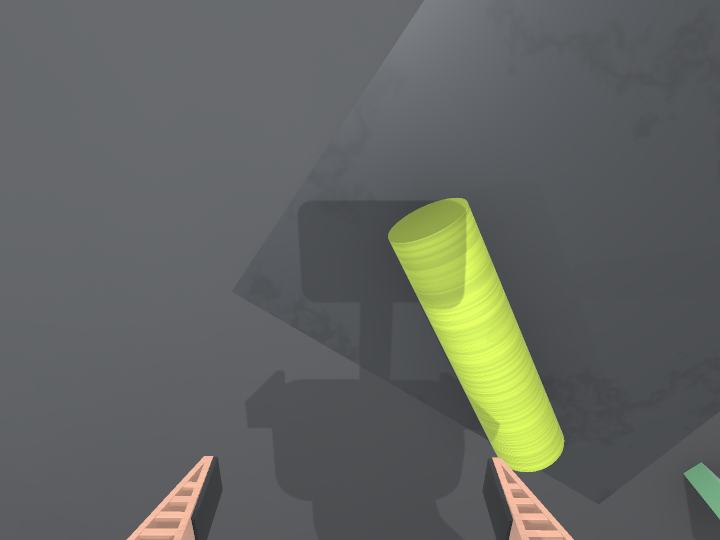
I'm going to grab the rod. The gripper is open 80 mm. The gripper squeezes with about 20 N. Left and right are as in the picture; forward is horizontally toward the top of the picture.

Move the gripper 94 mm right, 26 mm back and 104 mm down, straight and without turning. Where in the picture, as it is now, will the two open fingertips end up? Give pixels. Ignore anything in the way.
(456, 349) and (605, 350)

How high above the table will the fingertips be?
10 mm

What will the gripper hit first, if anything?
The rod

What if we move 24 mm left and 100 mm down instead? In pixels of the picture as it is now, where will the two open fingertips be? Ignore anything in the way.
(226, 311) and (385, 312)

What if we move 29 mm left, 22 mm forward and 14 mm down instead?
(130, 384) and (389, 386)

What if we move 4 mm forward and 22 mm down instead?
(236, 410) and (469, 412)

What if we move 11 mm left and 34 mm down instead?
(216, 397) and (432, 399)

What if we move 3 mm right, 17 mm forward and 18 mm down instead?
(237, 389) and (486, 391)
